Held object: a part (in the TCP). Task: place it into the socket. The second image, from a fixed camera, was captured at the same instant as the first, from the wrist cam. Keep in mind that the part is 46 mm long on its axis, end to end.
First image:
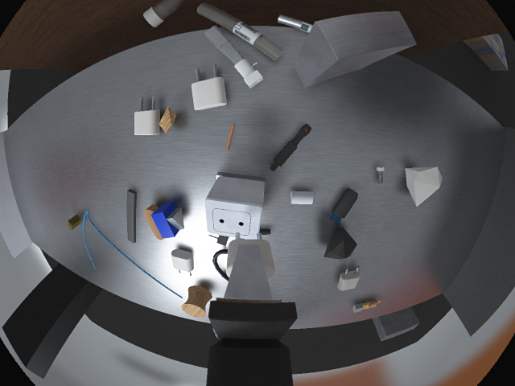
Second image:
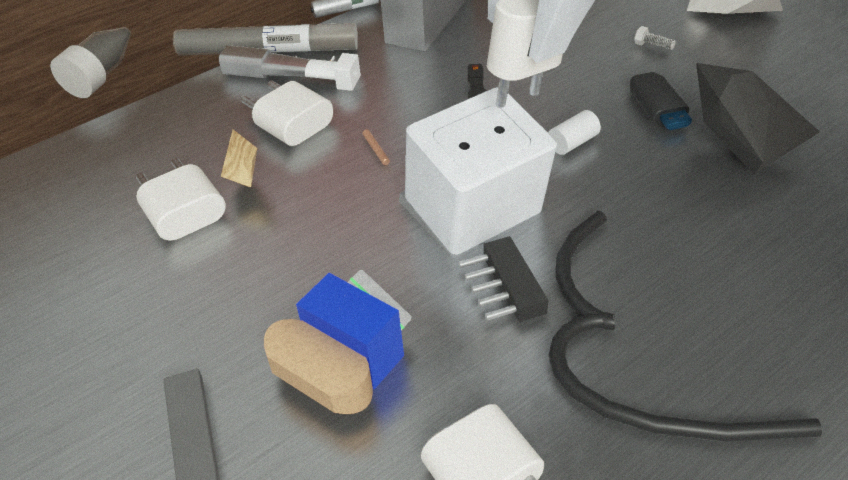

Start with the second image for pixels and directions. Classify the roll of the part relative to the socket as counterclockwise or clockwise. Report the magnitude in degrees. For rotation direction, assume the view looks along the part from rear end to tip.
counterclockwise, 2 deg
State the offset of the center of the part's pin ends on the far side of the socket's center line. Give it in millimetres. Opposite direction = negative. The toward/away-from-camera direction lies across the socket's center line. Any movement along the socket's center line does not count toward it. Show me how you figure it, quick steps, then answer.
The second image: tip at (517,99), socket at (482,137)
The first image: tip at (248,234), socket at (231,222)
Let g be the gap along the axis, d the offset away from the second image's camera, and s the offset to the right in the second image
s ≈ 12.7 mm
In the second image it looks 18.1 mm out along the axis: 0.7 g + 0.71 d - 0.02 s = 18.1
In the first image it looks 5.8 mm out along the axis: 0.67 g - 0.63 d + 0.39 s = 5.8
Solving: g = 13.3 mm, d = 12.8 mm
So: 12.8
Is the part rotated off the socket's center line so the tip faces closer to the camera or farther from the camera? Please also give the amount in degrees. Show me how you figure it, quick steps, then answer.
Tip at (517,99)
30 mm back along its center line: (528,37)
If it were straight, that would be at (526,44)
The difference has a component of 8.1 px farther from the camera
At about 1.58 px/mm, that's 8.1 / 1.58 = 5.1 mm
Its rear end leans asin(5.1 / 30) = 10° that way, so its tip points closer to the camera
So: closer, 10 deg
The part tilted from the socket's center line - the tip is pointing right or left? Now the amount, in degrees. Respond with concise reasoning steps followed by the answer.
Tip at (517,99)
30 mm back along its center line: (528,37)
If it were straight, that would be at (526,44)
The difference has a component of 1.6 px right
At about 2.47 px/mm, that's 1.6 / 2.47 = 0.6 mm
Its rear end leans asin(0.6 / 30) = 1° that way, so its tip points left
So: left, 1 deg
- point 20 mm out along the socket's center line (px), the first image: (227,237)
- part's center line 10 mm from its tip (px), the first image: (248,241)
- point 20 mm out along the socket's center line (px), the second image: (486,104)
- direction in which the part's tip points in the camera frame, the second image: [-0.08, 0.72, 0.69]
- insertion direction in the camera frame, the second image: [-0.03, 0.60, 0.80]
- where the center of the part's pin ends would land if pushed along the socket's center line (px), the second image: (513,121)
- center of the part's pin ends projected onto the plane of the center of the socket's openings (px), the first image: (249,224)
